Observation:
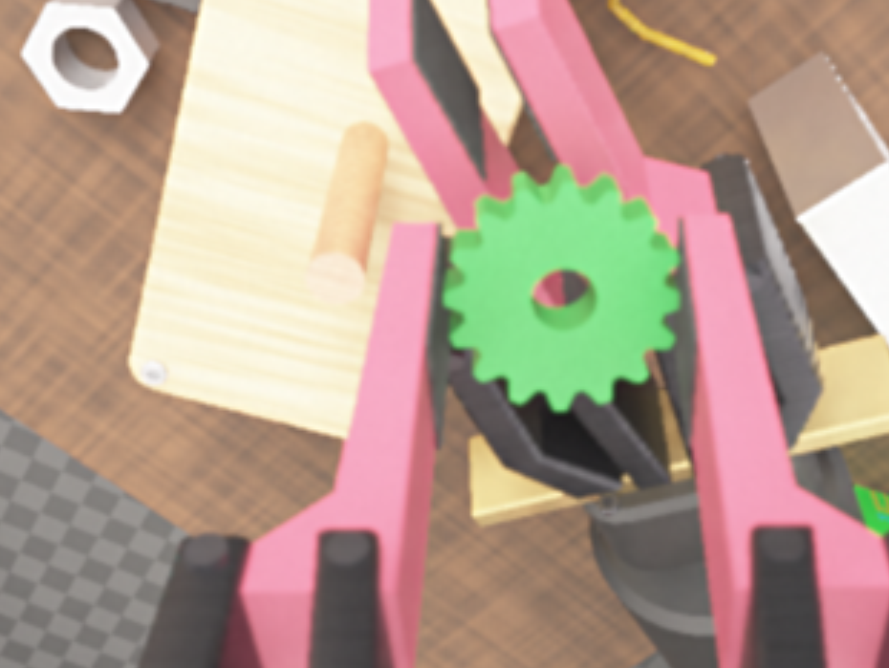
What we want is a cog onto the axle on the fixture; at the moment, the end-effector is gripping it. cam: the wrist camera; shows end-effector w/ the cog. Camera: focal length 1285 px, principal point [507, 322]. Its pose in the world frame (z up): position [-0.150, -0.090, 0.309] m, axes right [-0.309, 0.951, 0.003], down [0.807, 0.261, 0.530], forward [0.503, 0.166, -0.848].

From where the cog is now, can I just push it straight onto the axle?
Not yet. Swing the cog's tail end 11 deg farther from the camera, pivoting on its leading end. Shift the cog 33.8 mm left and 5.7 mm farther from the camera. Then slide it straight on.
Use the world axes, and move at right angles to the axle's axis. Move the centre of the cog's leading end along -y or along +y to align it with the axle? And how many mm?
31.7 mm -y
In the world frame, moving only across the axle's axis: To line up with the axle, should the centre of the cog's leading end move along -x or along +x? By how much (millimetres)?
13.0 mm +x
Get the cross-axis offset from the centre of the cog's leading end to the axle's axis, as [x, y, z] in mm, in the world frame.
[13.0, -31.7, 0.0]
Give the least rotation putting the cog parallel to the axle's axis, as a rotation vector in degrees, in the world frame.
[-2, 11, 0]
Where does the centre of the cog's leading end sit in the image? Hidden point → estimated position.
[559, 277]
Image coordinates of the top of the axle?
[335, 279]
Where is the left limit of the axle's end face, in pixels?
[305, 276]
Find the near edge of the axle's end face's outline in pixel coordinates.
[335, 253]
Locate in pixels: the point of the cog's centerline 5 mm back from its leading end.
[561, 288]
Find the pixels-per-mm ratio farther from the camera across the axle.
5.6
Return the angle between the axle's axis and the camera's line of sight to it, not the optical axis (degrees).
31
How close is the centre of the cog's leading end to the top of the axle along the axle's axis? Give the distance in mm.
4.1 mm
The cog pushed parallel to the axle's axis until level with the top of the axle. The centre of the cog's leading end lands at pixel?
[558, 264]
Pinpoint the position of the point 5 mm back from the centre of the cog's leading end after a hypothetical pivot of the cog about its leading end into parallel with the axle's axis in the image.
[560, 294]
